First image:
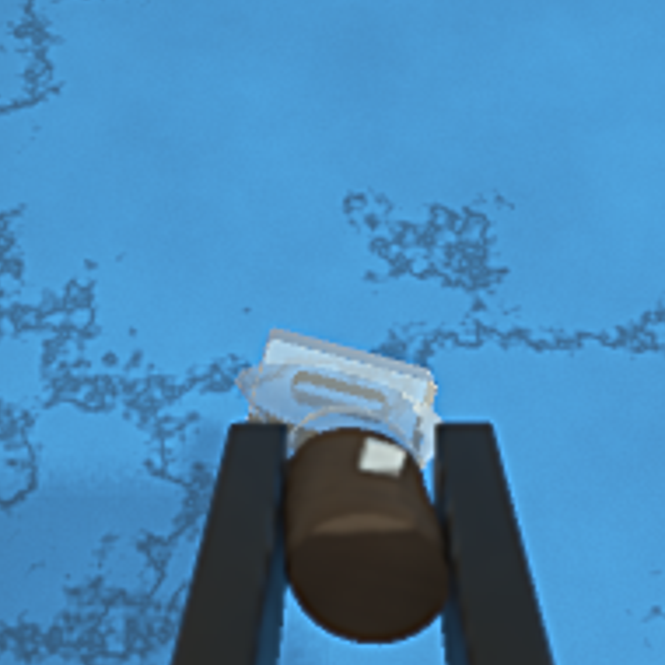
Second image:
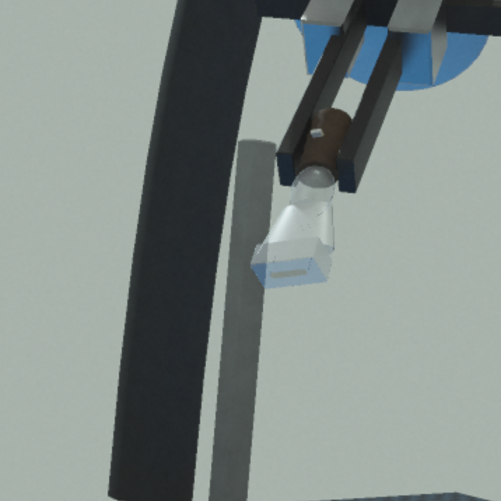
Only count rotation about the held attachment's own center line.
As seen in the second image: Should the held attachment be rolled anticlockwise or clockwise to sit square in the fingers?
Clockwise
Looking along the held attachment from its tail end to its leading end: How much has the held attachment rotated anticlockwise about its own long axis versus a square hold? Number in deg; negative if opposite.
-16
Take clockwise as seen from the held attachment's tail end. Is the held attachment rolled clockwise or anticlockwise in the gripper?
Clockwise
